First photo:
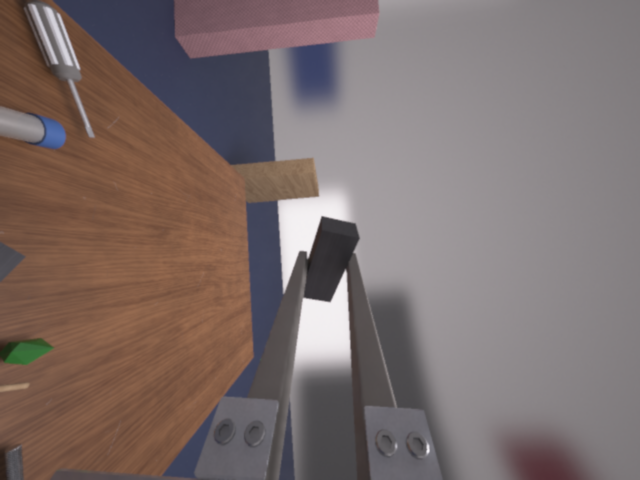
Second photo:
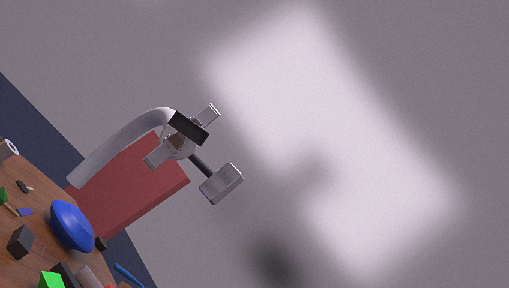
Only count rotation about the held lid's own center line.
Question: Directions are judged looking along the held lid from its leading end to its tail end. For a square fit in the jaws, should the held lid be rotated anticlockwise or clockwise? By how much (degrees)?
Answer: clockwise, 14.4°

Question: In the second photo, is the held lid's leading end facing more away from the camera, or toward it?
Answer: toward
